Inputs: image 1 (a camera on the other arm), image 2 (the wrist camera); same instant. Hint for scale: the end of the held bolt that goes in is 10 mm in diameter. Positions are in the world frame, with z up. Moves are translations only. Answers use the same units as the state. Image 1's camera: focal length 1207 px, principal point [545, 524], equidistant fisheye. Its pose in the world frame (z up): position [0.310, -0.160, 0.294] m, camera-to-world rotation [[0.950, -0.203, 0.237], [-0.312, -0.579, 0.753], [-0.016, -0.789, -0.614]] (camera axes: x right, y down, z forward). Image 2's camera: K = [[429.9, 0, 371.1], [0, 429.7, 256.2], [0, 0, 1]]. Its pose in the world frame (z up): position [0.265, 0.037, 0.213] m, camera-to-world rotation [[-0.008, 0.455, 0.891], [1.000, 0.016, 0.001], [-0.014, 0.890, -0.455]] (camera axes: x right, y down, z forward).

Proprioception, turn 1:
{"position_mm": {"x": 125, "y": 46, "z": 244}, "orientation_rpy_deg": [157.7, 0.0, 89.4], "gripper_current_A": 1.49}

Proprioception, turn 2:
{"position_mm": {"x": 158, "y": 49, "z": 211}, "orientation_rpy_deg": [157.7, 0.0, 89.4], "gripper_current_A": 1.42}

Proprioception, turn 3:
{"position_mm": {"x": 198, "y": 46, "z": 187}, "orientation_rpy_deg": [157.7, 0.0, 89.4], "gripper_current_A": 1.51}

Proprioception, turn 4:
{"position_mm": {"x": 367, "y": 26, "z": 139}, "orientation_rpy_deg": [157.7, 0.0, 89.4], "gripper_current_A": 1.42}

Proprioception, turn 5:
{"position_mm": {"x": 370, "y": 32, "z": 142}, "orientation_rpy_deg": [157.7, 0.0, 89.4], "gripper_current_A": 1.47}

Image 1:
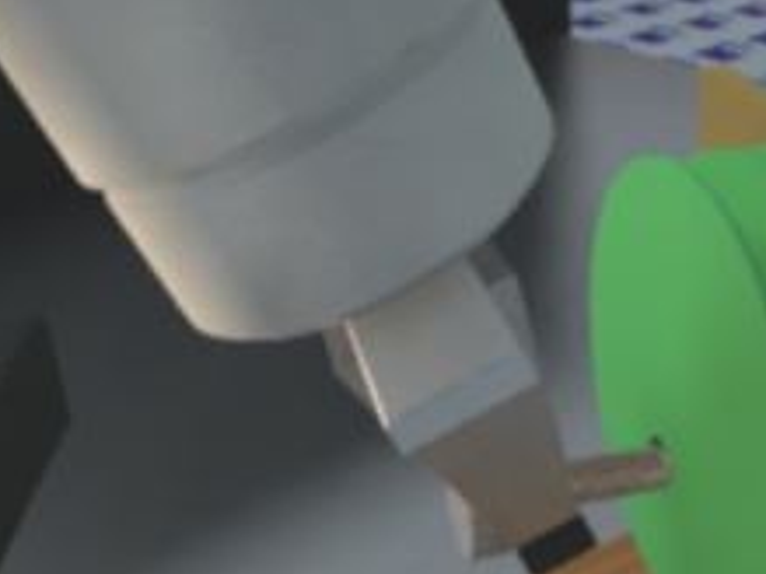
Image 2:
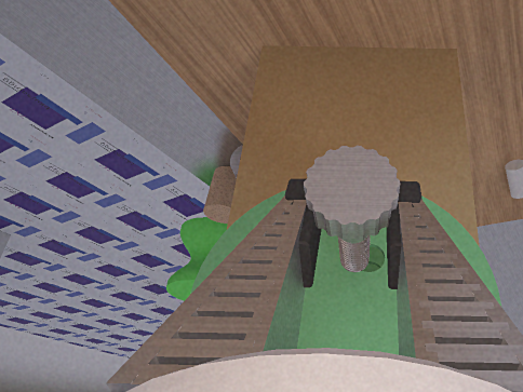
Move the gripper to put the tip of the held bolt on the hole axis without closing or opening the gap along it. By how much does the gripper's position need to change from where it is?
{"x": 0, "y": 5, "z": -2}
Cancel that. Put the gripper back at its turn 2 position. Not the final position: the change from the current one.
{"x": -212, "y": 17, "z": 69}
